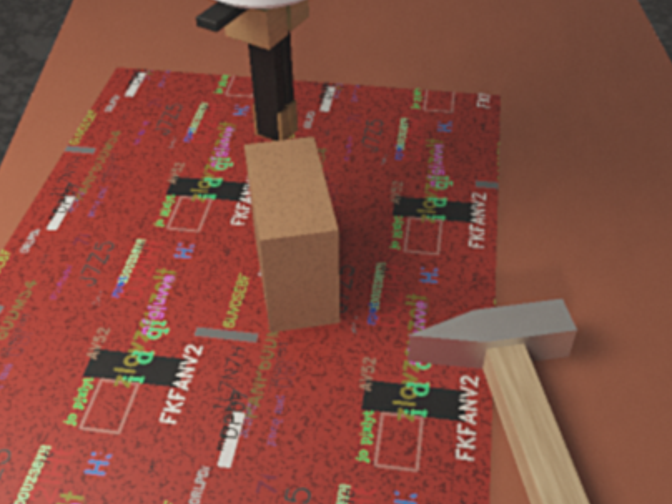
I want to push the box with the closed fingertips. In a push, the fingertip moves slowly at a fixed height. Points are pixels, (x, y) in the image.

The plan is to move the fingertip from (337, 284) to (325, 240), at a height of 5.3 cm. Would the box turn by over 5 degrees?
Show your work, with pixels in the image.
In the image, it goes mostly up.
The center of mass is at (292, 233). Projected to the push's height, it's at (290, 217).
The push's line passes right of the center of mass.
Pushing up, right of the center of mass, turns it counterclockwise.
Answer: Yes
